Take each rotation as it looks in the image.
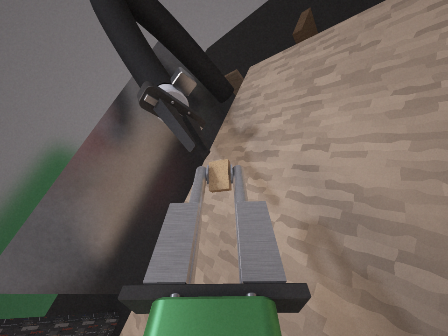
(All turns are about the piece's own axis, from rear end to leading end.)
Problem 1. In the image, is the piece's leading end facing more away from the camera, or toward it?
away
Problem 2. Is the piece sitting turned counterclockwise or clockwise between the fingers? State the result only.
counterclockwise
